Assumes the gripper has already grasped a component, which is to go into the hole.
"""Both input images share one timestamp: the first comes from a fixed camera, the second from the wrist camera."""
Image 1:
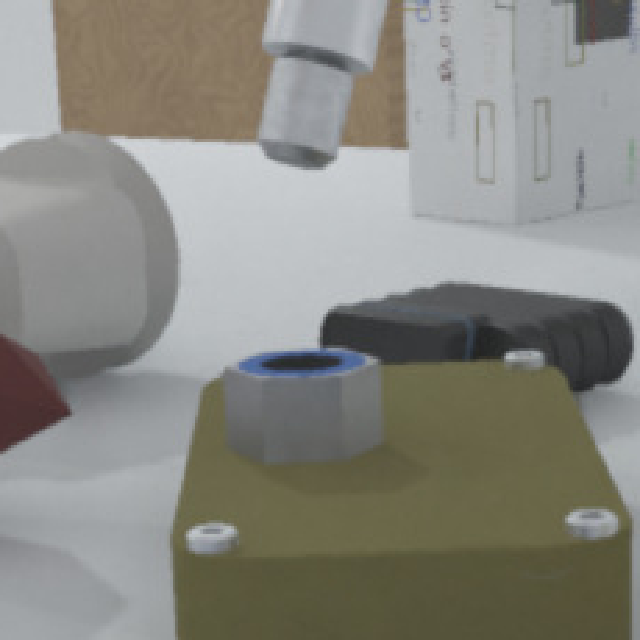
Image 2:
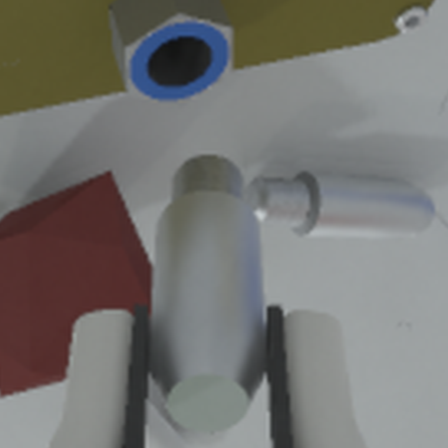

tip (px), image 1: [294, 162]
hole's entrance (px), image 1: [301, 363]
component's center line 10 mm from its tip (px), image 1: [310, 88]
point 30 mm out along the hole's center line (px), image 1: [291, 137]
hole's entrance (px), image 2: [179, 62]
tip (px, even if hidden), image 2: [208, 178]
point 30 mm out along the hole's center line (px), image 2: [230, 192]
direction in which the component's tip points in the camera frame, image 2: [0.01, -0.57, 0.82]
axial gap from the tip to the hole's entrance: 26.4 mm
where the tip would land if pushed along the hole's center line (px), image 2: [165, 64]
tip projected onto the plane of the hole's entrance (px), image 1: [302, 359]

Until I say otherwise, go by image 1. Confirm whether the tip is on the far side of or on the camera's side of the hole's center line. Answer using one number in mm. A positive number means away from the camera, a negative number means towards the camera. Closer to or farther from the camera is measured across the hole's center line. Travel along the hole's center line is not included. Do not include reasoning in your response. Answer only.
2.4

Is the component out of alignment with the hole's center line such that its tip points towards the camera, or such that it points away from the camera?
towards

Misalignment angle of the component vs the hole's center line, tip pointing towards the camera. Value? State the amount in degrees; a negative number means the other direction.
15

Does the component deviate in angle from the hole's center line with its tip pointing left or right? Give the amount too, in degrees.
15° left

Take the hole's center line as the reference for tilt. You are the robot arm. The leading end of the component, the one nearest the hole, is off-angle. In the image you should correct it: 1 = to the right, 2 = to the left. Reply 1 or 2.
1

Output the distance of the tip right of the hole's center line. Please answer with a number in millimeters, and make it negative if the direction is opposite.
0.1
